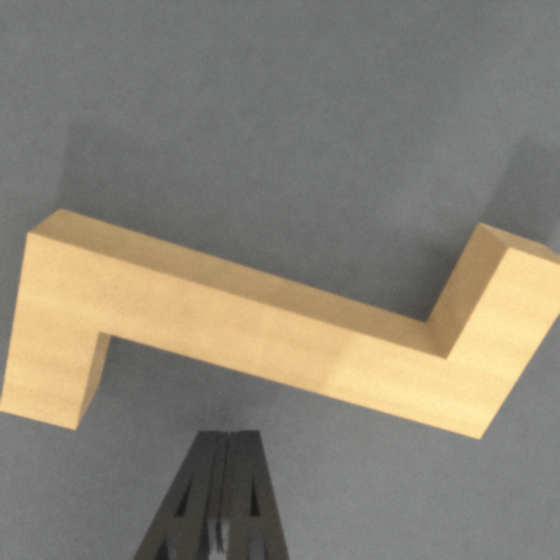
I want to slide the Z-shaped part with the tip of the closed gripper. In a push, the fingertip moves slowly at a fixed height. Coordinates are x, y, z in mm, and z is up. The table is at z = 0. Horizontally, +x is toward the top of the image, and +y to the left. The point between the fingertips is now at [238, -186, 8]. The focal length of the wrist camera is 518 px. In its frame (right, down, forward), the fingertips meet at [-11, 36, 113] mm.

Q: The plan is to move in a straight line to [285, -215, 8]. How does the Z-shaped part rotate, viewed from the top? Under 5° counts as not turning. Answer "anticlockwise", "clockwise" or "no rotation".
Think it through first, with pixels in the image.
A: The push goes from [229, 445] to [382, 243].
In the image, it goes mostly up.
The center of mass is at [275, 326].
The push's line passes right of the center of mass.
Pushing up, right of the center of mass, turns it counterclockwise.
Answer: anticlockwise
